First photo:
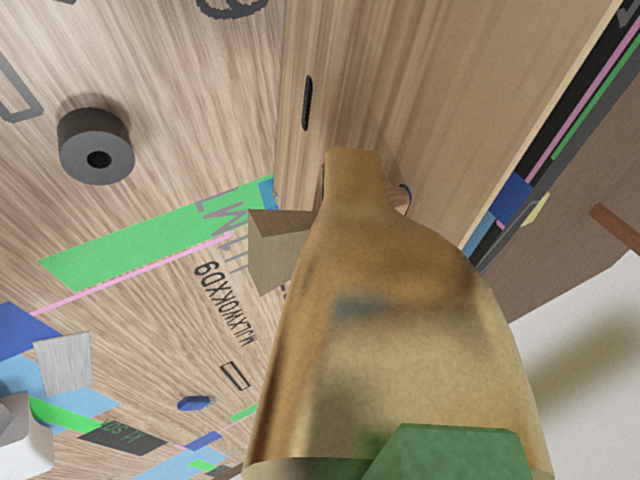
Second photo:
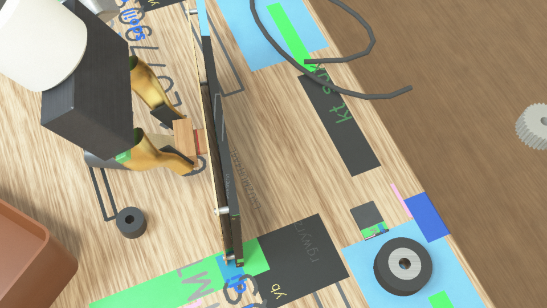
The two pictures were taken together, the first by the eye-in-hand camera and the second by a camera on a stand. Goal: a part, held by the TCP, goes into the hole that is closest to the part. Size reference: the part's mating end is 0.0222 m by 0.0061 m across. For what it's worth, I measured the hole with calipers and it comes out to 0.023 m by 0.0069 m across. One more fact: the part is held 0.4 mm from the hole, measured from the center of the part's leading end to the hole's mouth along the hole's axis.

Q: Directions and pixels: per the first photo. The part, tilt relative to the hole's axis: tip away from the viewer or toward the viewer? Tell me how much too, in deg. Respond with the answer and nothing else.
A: 0°
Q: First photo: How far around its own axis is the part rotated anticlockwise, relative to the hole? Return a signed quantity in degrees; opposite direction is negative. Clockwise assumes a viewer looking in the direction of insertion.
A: 0
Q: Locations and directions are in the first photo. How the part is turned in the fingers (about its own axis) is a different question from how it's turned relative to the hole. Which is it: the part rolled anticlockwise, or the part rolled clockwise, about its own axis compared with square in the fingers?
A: Clockwise
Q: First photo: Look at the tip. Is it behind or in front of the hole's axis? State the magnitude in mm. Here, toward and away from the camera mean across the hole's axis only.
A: 0.2 mm in front
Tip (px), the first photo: [395, 216]
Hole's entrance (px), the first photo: [395, 215]
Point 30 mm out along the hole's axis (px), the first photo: [305, 240]
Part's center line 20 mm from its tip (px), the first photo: [337, 232]
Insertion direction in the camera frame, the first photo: [0.88, -0.25, 0.40]
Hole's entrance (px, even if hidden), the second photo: [206, 140]
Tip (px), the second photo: [205, 140]
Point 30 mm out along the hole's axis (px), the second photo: [167, 146]
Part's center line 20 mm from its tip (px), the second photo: [180, 144]
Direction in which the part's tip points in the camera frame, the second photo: [0.98, -0.15, 0.11]
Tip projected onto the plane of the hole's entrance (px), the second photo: [206, 140]
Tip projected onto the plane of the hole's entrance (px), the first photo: [396, 216]
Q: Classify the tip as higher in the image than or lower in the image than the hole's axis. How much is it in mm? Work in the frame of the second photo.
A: 0.1 mm higher
